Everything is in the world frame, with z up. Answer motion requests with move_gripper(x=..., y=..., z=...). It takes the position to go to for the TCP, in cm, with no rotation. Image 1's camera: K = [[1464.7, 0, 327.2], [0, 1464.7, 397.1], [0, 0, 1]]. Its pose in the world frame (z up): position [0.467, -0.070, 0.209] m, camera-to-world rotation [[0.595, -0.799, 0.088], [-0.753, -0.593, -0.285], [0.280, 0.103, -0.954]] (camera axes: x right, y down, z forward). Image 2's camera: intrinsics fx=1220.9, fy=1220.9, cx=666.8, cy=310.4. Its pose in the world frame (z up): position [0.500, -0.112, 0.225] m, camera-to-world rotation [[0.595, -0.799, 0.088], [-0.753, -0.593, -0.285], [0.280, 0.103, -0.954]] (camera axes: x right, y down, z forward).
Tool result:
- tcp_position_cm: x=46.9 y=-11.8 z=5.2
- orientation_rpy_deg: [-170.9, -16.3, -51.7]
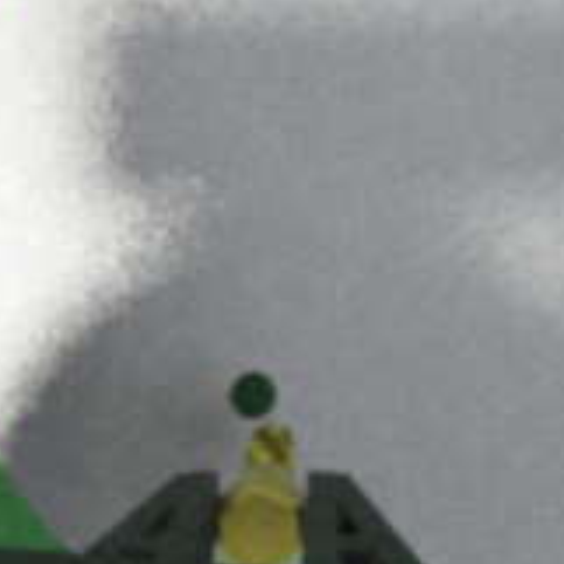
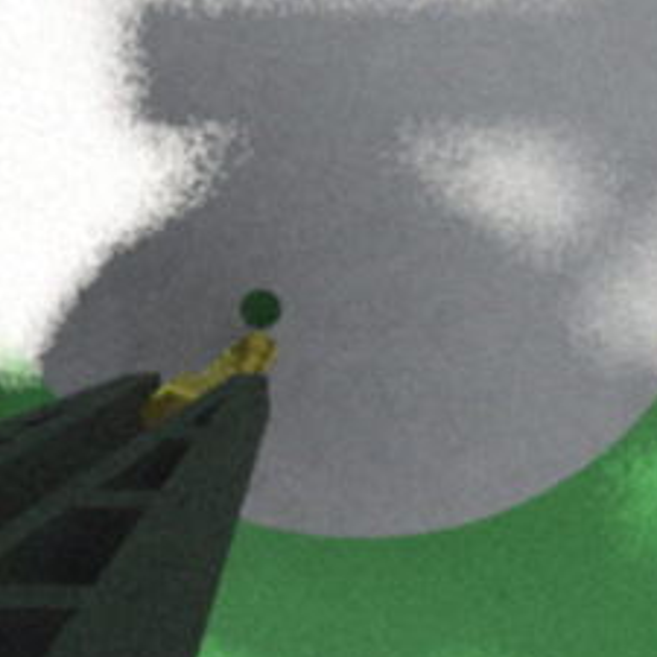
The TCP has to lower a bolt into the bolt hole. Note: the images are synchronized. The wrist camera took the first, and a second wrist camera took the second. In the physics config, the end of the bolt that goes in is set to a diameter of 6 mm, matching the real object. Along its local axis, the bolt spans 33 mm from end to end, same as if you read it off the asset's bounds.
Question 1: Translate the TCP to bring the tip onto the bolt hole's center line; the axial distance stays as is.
move_gripper(x=47.3, y=-11.5, z=5.2)

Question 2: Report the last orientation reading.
[-170.9, -16.3, -51.7]
